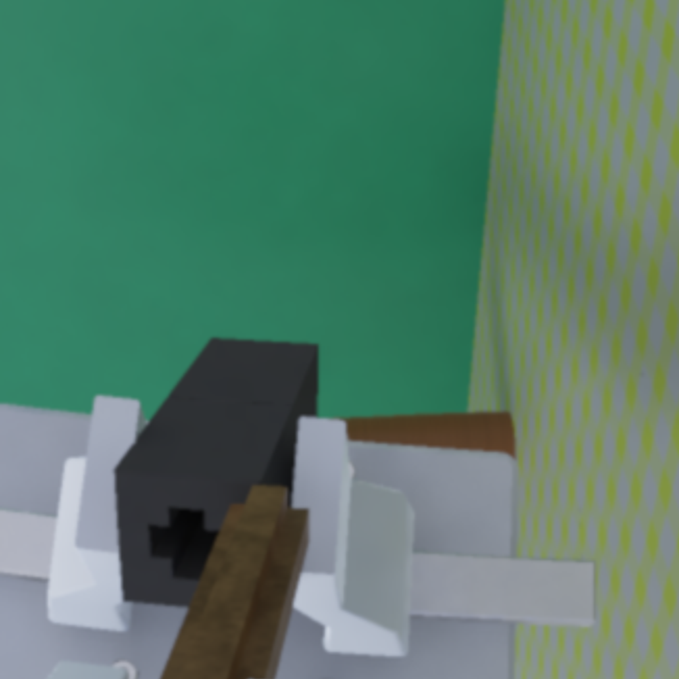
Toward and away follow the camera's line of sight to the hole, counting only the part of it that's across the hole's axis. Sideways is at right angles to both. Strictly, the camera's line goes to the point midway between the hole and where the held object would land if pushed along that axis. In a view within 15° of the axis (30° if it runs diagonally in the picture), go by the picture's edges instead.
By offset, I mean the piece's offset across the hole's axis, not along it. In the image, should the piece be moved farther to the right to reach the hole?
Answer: No
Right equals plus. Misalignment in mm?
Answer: 8 mm
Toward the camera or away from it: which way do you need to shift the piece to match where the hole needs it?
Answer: Away
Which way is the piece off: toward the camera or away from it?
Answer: Toward the camera, 8 mm.
